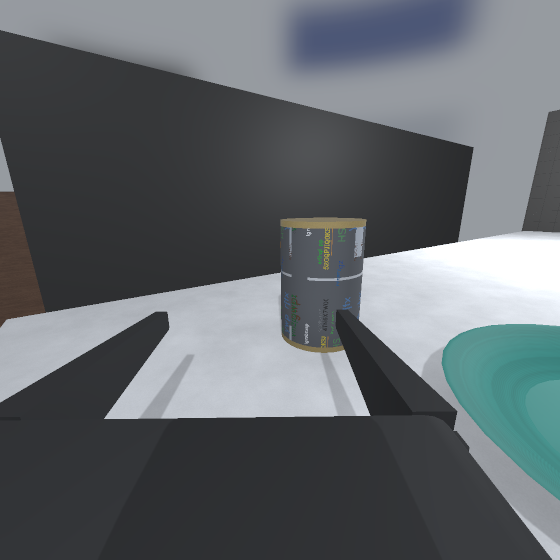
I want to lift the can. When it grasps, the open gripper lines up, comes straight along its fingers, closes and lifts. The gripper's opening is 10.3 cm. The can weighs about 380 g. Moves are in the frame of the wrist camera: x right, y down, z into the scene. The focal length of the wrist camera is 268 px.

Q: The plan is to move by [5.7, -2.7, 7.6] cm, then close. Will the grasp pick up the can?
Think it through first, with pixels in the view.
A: Open fingertips: [267, 277] and [381, 276]
Their height above the table: 6.0 cm
Way in: clear.
The fingers overlap it by 2.8 cm from their tips.
Width at the pads: 7.1 cm
Once gripped, the pads press on it about 15° from head-on.
Weight: about 380 g
Center of mass: [320, 279]
The pads can hold that.
Answer: Yes

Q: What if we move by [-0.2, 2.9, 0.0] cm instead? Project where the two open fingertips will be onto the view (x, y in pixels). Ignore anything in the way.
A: [165, 367] and [332, 364]

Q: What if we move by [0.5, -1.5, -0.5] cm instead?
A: [173, 296] and [346, 294]
